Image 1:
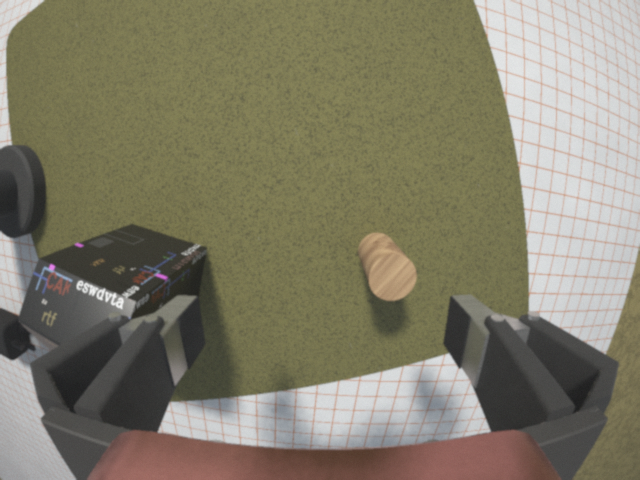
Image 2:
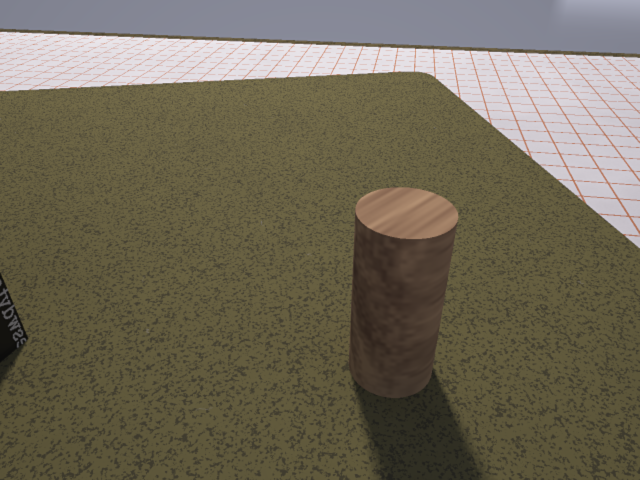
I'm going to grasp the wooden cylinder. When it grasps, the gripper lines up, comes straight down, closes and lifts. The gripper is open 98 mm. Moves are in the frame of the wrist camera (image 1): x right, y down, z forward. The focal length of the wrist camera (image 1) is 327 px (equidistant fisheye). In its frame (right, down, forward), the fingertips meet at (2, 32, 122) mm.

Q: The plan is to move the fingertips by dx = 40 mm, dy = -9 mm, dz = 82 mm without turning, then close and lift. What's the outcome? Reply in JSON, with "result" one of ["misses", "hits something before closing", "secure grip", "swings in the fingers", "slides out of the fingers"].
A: {"result": "secure grip"}

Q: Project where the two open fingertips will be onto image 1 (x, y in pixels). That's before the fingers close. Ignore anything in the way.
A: (309, 277) and (457, 274)

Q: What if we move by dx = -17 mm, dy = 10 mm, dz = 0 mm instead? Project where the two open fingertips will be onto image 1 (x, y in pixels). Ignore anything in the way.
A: (166, 341) and (404, 347)

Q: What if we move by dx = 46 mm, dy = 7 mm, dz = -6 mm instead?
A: (315, 345) and (541, 329)
